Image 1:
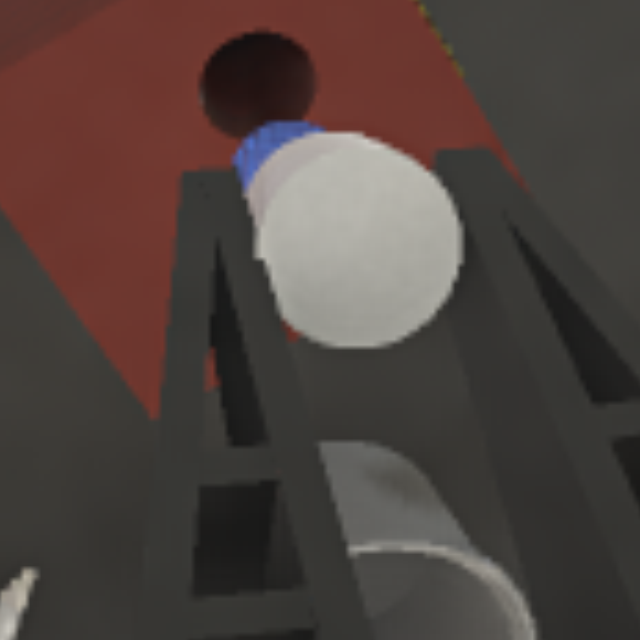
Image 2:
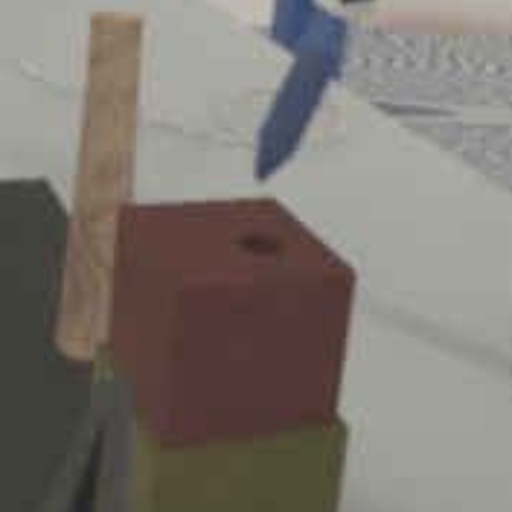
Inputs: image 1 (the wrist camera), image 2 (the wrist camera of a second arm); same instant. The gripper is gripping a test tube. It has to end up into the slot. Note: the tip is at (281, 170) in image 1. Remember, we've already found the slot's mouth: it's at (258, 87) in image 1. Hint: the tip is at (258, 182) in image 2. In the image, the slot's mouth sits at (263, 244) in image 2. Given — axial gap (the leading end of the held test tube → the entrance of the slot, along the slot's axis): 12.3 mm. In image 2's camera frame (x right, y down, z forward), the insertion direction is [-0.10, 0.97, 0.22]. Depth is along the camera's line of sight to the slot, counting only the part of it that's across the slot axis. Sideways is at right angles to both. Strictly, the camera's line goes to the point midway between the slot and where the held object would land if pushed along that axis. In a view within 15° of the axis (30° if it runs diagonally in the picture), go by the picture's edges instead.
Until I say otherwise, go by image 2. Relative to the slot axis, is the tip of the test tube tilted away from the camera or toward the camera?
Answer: toward
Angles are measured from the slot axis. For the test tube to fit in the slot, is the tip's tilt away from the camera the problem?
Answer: No
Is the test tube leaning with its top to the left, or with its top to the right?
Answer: Top to the right
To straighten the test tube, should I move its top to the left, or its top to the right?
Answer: Top to the left
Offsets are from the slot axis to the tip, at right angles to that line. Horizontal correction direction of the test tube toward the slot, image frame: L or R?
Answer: R
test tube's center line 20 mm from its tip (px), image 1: (305, 194)
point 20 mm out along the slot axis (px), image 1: (302, 182)
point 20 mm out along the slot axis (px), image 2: (274, 145)
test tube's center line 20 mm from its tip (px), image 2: (303, 89)
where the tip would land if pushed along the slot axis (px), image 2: (251, 241)
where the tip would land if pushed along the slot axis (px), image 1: (255, 113)
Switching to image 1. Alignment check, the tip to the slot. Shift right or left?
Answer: right
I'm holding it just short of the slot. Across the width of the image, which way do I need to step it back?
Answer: To the right.
